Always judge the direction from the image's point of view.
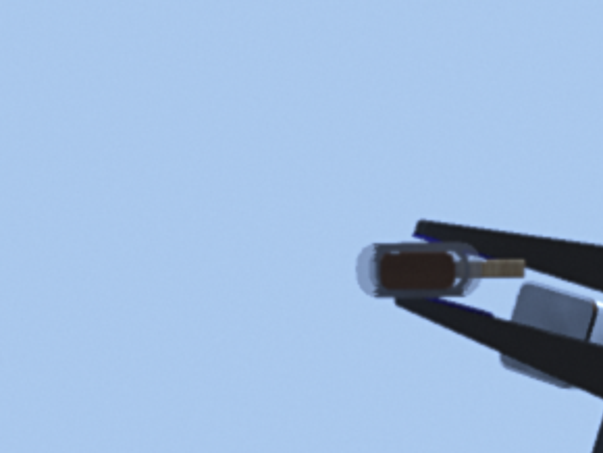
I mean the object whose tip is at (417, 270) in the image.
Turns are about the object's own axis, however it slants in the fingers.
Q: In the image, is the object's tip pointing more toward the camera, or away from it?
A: Toward
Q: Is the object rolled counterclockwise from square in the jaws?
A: Yes
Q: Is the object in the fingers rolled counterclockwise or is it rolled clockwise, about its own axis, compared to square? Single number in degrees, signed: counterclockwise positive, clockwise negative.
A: 17
